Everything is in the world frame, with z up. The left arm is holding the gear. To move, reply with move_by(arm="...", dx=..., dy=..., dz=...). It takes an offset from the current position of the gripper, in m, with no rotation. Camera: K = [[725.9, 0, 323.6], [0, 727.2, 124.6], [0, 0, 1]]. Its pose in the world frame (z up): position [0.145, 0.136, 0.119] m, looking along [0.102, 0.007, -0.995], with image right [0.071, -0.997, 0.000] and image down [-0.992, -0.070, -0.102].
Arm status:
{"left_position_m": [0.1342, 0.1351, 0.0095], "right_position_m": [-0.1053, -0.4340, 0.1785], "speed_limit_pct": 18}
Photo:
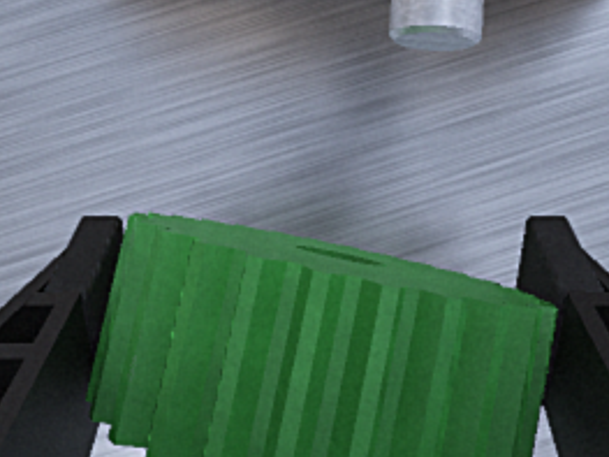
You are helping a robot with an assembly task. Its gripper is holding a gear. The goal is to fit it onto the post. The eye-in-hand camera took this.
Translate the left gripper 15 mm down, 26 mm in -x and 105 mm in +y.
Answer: move_by(arm="left", dx=-0.0260, dy=0.1050, dz=-0.0150)
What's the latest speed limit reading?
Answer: 18%
